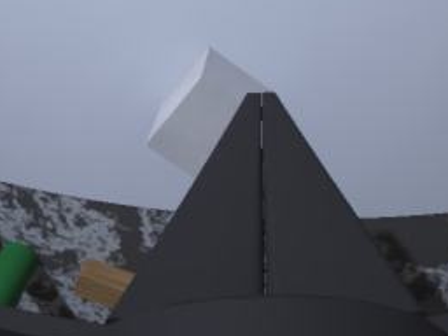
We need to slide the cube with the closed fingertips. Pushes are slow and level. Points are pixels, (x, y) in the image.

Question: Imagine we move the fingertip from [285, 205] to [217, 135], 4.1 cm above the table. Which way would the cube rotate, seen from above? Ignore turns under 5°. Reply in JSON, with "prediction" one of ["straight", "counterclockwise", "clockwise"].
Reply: {"prediction": "straight"}
